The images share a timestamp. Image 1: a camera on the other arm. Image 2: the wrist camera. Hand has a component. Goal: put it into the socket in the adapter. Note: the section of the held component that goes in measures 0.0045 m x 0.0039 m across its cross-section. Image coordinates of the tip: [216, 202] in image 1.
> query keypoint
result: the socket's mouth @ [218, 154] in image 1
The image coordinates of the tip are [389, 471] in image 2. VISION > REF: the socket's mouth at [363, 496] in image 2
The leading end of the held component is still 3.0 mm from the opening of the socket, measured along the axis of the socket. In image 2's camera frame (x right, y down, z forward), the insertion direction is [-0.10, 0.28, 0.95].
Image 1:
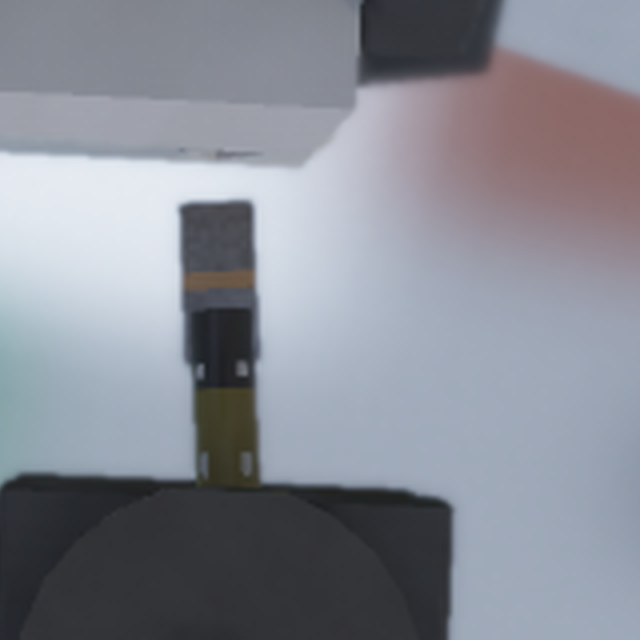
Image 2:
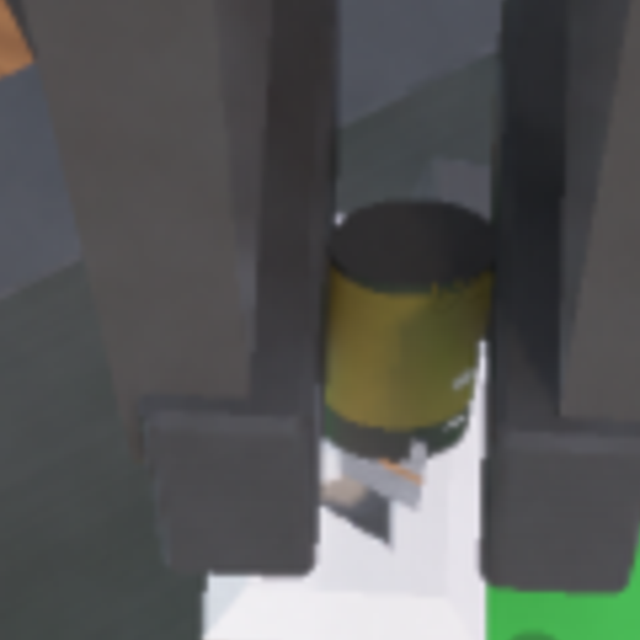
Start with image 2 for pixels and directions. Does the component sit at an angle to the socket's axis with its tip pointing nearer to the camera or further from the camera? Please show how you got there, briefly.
Tip at [389, 471]
20 mm back along its center line: [407, 311]
If it were straight, that would be at [396, 273]
The difference has a component of 35.8 px nearer to the camera
At about 20.79 px/mm, that's 35.8 / 20.79 = 1.7 mm
Its tail end leans asin(1.7 / 20) = 5° that way, so its tip points further from the camera
Final answer: Further

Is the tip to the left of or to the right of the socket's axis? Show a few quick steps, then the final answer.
Tip at [389, 471], socket at [363, 496]
Gap along the axis ≈ 3.0 mm
Pushed straight in, it lands at [388, 496]
Its miss has a component of 25.8 px to the right
Scale that way ≈ 19.78 px/mm
Offset = 25.8 / 19.78 = 1.3 mm
Final answer: Right

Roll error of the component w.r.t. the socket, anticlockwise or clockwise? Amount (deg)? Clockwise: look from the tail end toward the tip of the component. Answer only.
5° anticlockwise

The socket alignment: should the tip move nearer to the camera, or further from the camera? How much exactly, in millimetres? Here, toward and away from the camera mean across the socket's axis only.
0.0 mm

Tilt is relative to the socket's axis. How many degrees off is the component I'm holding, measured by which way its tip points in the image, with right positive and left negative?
-2°

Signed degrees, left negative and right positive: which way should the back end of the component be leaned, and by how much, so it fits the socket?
-2°
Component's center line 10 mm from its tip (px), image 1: [224, 373]
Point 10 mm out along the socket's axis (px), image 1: [211, 323]
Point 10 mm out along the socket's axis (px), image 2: [364, 407]
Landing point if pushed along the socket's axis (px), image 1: [218, 151]

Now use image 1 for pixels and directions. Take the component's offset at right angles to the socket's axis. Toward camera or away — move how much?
1.3 mm away from the camera.

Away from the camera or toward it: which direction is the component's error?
Toward the camera.
